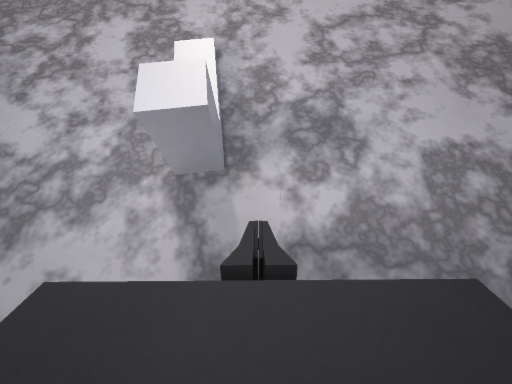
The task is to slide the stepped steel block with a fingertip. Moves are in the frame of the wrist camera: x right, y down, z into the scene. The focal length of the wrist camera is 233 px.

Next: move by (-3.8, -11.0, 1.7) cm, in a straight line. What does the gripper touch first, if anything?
The stepped steel block

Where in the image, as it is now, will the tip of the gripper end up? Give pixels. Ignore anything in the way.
(195, 45)

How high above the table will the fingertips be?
4.3 cm

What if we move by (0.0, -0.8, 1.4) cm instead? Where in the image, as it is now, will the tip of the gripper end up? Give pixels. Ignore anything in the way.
(258, 214)

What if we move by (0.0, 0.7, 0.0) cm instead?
(258, 244)

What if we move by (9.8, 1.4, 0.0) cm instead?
(440, 256)

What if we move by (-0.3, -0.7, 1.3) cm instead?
(253, 215)
